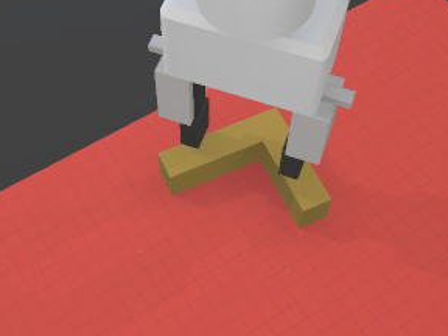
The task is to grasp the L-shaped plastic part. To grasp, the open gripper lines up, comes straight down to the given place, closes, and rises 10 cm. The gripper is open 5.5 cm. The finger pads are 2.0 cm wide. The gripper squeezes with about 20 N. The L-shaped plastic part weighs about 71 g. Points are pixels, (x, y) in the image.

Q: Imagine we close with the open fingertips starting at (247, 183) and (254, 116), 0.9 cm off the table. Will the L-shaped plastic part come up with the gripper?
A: Yes.
